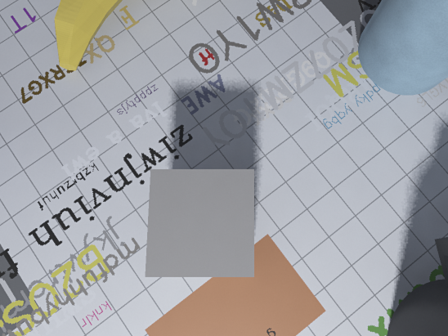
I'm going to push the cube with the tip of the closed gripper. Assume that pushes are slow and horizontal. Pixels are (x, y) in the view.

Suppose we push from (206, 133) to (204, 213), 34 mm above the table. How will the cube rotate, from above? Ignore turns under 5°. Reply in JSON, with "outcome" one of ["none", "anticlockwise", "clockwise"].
{"outcome": "none"}
